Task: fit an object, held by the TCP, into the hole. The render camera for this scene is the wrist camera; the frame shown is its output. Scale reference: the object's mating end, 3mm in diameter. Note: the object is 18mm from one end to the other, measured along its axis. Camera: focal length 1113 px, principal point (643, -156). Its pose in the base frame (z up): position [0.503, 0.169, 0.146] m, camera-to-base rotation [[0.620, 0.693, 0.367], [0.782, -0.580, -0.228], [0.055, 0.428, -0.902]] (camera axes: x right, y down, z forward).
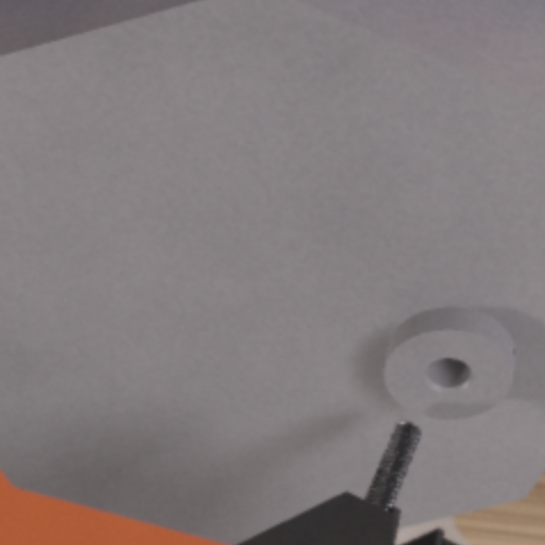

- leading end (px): (409, 428)
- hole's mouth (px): (448, 375)
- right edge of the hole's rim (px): (470, 377)
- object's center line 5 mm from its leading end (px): (389, 476)
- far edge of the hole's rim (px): (446, 390)
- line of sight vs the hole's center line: 50.9°
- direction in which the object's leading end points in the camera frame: [0.21, -0.50, 0.84]
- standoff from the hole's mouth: 2 mm
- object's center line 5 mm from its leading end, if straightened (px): (402, 474)
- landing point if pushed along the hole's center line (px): (411, 411)

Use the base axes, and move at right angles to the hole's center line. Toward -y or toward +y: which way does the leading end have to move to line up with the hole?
+y

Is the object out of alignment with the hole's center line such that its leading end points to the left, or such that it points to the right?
right

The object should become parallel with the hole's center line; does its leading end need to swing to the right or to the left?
left

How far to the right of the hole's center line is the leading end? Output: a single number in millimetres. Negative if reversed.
-3

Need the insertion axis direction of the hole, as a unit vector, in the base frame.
[0.00, 0.00, -1.00]

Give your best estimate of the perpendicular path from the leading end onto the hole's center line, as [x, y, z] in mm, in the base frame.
[-1.3, 6.3, 0.0]

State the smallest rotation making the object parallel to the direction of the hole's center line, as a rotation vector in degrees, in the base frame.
[-15, 6, 0]

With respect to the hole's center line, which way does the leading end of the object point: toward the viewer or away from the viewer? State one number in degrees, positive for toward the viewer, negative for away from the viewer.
+7.7

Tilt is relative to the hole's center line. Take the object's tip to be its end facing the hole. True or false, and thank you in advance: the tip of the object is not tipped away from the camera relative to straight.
True

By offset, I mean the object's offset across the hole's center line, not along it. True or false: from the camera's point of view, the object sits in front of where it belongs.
False

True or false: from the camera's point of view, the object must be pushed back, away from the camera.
False
